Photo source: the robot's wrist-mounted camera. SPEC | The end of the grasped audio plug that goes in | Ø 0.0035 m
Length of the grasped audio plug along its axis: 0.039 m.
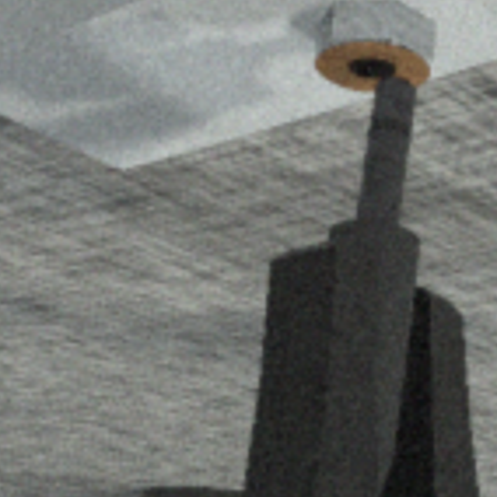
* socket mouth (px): x=372, y=68
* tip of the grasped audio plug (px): x=396, y=83
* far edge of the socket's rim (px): x=372, y=79
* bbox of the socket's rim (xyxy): [347, 57, 397, 79]
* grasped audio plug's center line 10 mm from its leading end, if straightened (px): x=388, y=195
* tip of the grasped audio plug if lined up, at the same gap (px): x=371, y=88
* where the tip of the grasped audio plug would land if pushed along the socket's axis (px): x=398, y=63
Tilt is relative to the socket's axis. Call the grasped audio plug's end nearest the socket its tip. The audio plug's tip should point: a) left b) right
a
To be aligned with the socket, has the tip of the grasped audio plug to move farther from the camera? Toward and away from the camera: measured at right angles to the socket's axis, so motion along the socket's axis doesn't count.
yes
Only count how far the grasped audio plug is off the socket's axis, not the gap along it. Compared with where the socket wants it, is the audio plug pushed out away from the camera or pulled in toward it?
Pulled in
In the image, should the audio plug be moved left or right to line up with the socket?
Left
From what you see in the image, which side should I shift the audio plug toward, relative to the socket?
The left
